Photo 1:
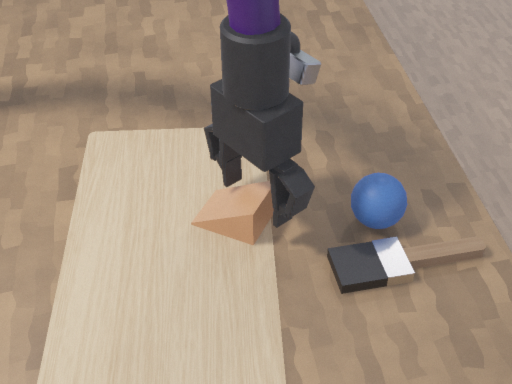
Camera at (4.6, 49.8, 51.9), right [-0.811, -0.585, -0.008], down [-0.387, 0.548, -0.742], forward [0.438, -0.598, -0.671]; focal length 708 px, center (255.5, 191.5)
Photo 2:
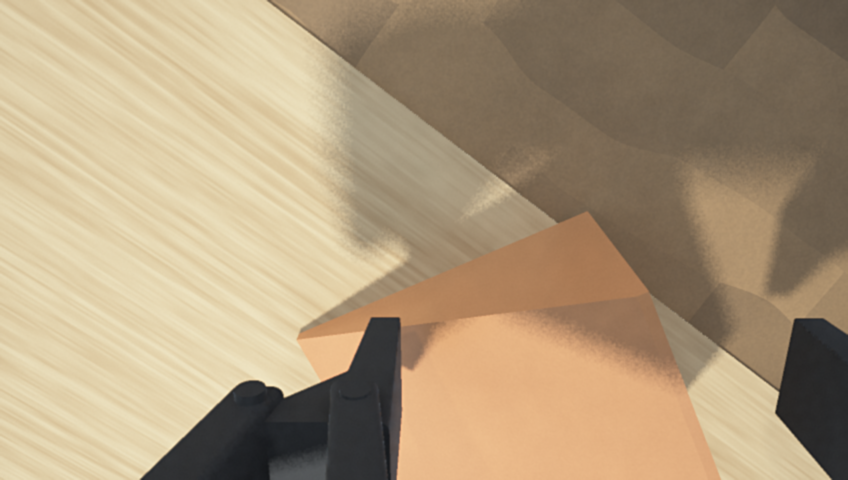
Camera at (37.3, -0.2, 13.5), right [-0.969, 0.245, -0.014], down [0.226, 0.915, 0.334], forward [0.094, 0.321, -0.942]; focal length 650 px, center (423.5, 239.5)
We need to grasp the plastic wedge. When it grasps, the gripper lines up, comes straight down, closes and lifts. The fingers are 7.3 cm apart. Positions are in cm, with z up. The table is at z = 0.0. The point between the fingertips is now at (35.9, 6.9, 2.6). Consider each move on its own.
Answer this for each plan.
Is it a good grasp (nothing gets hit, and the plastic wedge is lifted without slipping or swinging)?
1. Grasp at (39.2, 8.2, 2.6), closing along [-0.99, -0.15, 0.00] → No.
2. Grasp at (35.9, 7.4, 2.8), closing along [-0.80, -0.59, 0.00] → No.
